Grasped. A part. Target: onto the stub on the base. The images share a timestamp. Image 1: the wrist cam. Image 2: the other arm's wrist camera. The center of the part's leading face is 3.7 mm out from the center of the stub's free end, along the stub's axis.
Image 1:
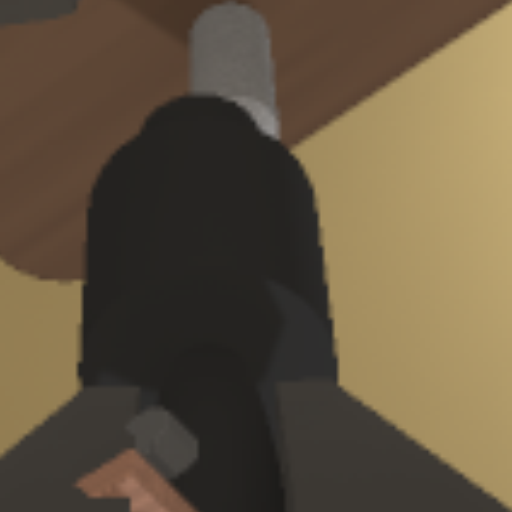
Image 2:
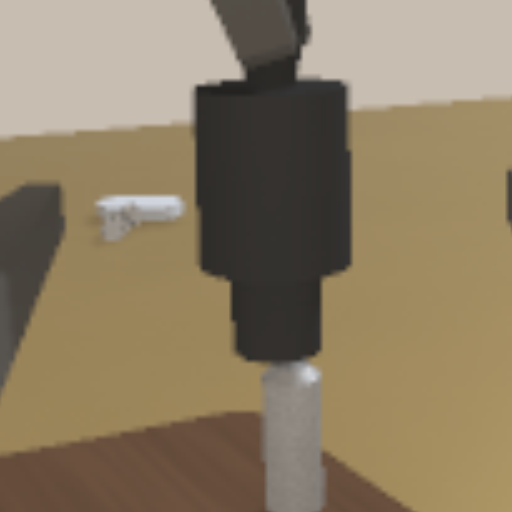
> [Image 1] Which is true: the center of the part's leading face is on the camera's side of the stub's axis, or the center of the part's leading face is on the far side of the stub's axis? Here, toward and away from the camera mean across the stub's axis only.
camera's side
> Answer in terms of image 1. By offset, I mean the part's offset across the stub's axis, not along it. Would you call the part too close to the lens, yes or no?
Yes
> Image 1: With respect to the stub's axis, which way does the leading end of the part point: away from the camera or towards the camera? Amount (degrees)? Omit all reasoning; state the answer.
0.1° towards
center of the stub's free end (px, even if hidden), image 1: (236,142)
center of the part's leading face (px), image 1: (199,149)
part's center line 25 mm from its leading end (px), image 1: (204,285)
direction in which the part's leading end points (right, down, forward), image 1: [-0.01, -0.54, 0.84]
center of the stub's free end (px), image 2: (291,364)
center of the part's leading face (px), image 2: (277,349)
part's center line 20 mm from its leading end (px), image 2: (274,218)
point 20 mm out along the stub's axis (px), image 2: (288,236)
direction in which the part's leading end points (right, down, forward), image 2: [0.03, 0.99, 0.13]
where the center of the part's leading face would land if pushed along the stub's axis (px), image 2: (278,372)
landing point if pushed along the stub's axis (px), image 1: (199,131)
